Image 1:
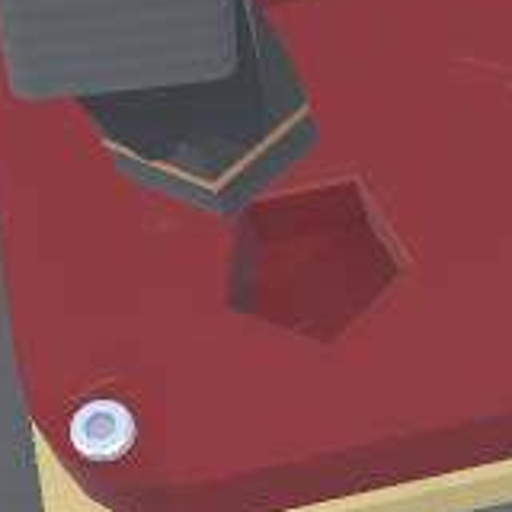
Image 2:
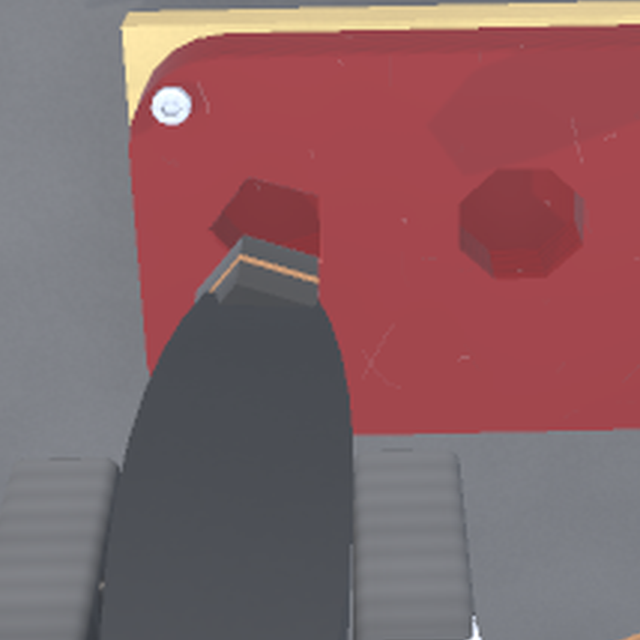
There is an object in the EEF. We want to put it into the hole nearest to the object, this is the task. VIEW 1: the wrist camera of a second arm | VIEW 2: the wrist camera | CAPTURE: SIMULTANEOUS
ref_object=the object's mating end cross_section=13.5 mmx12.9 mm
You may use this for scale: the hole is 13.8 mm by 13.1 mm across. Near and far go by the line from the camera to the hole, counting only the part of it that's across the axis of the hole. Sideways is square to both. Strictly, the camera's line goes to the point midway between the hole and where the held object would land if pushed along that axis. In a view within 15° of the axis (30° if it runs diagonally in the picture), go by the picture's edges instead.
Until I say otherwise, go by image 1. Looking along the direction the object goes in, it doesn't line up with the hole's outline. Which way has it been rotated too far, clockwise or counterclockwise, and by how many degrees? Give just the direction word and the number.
clockwise 3

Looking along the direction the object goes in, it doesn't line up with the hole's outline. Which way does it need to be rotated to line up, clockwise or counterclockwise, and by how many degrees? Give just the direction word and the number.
counterclockwise 3

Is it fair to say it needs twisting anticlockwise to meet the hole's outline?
Yes

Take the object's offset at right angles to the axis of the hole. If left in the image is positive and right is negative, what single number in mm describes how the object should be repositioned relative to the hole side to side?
-3.1 mm

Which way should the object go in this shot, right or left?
It should go right.

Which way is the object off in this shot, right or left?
It's off to the left.
